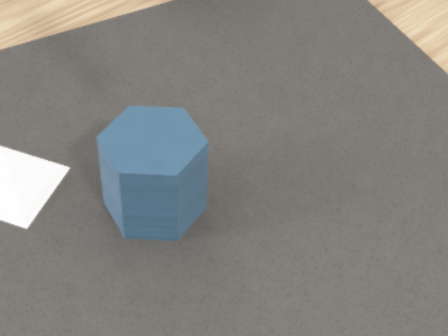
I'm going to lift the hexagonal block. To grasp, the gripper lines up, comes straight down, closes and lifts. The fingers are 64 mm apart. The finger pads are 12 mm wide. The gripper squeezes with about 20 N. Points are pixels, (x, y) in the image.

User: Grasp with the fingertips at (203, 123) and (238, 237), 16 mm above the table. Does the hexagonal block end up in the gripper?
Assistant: No.
